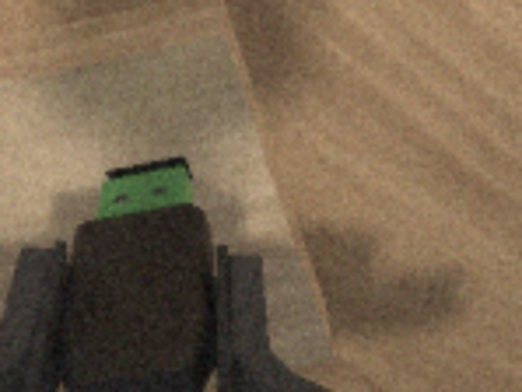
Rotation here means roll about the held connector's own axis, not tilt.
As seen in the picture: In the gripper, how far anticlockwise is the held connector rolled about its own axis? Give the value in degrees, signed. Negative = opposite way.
+15.4
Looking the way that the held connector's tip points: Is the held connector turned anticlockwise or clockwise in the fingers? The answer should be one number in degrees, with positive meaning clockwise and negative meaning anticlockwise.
-15.4
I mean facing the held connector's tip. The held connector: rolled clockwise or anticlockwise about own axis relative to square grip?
Clockwise
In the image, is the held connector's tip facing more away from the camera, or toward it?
Away
